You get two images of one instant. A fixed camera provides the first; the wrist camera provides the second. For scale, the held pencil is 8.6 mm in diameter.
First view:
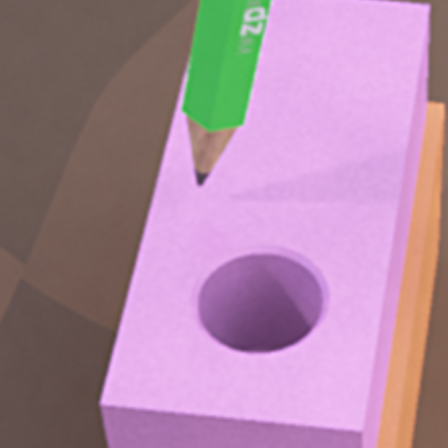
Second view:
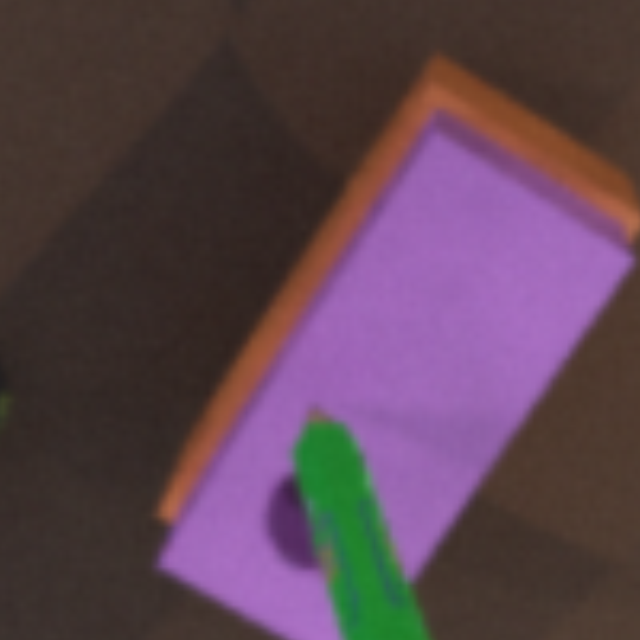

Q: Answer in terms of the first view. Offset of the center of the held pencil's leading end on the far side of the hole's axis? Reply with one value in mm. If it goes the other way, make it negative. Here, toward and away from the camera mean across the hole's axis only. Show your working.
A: The first view: leading end at (199, 184), hole at (260, 298)
The second view: leading end at (312, 407), hole at (321, 521)
Let g be the gap along the axis, d the offset away from the first view's camera, and s the offset to the right in the first view
s ≈ -5.9 mm
In the first view it looks 14.3 mm out along the axis: 0.6 g + 0.8 d + 0.02 s = 14.3
In the second view it looks -13.9 mm out along the axis: 0.35 g - 0.93 d + 0.12 s = -13.9
Solving: g = 3.4 mm, d = 15.5 mm
=> 15.5
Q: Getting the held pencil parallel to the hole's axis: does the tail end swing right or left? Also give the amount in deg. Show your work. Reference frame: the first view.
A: Leading end at (199, 184)
30 mm back along its center line: (235, 8)
If it were straight, that would be at (180, 5)
The difference has a component of 54.0 px right
At about 9.26 px/mm, that's 54.0 / 9.26 = 5.8 mm
Its tail end leans asin(5.8 / 30) = 11° that way, so its leading end points left
=> Left, 11°
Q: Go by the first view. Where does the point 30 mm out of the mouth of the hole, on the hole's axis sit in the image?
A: (247, 128)
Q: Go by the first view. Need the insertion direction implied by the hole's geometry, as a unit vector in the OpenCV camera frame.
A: [-0.05, 0.61, 0.79]
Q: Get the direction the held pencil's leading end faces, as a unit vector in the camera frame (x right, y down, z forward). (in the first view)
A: [-0.24, 0.61, 0.75]
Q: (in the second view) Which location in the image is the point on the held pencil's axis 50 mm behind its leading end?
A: (366, 580)
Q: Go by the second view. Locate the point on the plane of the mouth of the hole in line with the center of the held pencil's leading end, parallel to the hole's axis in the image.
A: (314, 400)
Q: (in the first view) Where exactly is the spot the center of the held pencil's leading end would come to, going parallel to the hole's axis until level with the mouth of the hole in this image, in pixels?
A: (201, 202)
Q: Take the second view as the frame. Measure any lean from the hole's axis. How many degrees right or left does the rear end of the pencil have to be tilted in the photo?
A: 11° left.
